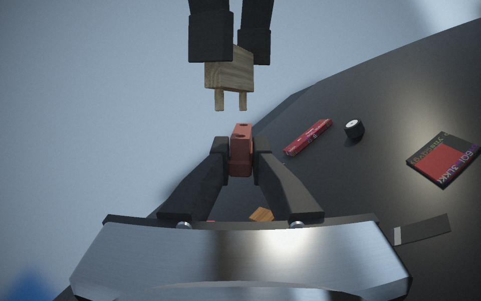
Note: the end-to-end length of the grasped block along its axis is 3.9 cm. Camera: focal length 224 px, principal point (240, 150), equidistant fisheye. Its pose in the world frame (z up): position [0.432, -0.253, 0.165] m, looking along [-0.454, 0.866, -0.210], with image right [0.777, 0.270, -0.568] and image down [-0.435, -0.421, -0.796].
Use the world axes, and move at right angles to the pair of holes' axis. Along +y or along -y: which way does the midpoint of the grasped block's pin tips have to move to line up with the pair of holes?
+y

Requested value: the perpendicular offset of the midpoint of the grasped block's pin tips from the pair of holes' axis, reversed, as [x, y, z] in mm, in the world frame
[2.0, 10.5, -2.6]

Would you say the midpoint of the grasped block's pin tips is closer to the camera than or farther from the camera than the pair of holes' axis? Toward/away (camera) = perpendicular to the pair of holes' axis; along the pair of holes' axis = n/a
closer

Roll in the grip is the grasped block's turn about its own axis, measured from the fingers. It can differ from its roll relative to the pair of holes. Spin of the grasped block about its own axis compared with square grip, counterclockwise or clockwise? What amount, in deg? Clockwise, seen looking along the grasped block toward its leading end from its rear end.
0.4° counterclockwise

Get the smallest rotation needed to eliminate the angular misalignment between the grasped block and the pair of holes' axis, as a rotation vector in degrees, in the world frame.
[8, 3, -6]

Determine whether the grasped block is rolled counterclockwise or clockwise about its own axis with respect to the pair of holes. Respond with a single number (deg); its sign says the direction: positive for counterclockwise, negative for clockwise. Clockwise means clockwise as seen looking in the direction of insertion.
-23.4

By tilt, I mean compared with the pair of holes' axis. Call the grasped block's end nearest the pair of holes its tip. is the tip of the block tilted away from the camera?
no

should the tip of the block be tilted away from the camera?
yes
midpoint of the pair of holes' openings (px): (242, 130)
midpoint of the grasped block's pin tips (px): (232, 111)
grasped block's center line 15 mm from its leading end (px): (231, 85)
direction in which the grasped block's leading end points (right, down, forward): [0.01, 0.99, 0.17]
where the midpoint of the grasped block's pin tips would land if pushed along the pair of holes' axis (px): (232, 134)
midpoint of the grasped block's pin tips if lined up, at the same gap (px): (242, 108)
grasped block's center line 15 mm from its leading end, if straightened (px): (231, 85)
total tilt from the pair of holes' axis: 10.4°
